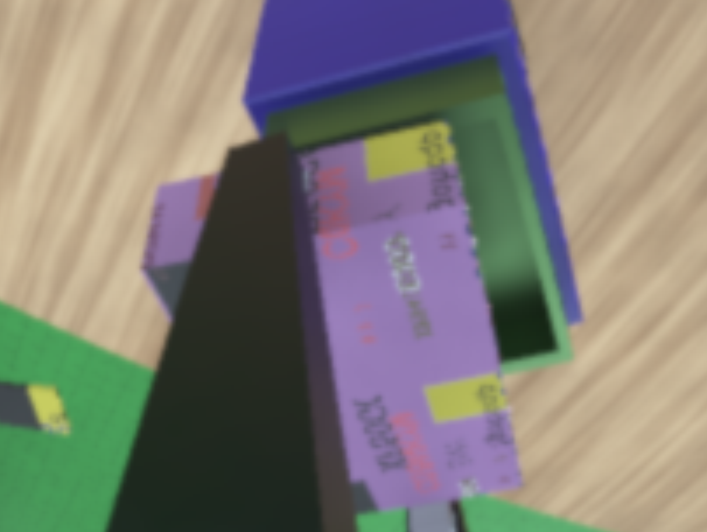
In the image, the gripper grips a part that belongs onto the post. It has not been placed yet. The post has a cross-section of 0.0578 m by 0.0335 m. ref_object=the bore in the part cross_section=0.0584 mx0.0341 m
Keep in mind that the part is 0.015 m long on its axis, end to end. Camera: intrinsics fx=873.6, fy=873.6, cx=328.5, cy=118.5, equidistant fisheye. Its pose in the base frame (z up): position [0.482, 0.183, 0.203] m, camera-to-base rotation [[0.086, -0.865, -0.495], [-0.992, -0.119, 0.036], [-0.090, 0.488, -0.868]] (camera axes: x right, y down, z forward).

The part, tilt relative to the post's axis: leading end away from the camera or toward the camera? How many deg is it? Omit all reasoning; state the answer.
away, 1 degree

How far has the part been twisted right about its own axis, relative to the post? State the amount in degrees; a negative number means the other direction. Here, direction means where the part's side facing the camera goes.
5

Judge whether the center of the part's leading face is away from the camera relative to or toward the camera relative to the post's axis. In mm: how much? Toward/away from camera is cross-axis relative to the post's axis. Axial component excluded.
toward, 0.8 mm

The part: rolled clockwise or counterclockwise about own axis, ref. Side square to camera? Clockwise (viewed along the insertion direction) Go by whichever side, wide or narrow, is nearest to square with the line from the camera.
counterclockwise

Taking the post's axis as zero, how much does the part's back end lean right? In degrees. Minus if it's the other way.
4

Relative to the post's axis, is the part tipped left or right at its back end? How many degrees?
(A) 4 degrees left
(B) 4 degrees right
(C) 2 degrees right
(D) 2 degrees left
B

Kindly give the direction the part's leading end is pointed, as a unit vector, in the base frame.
[0.10, 0.11, -0.99]

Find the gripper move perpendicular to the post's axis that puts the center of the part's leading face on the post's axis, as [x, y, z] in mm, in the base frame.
[0.9, -11.6, -0.5]

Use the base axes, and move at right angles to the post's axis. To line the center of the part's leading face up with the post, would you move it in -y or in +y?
-y

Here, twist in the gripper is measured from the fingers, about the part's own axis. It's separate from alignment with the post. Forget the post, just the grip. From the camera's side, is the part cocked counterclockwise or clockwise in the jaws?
clockwise

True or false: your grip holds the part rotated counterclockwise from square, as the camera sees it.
False

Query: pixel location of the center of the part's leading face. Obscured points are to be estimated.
[358, 315]

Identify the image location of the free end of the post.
[437, 272]

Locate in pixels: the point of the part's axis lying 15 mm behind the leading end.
[362, 400]

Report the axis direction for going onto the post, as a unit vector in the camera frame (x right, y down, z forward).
[0.05, -0.59, 0.80]

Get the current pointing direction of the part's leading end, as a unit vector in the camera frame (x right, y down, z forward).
[-0.02, -0.58, 0.82]

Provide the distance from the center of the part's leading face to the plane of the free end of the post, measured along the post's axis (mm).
9.0 mm

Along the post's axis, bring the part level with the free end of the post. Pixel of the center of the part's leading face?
[359, 270]

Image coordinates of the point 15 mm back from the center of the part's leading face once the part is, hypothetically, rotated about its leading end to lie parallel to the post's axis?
[355, 401]
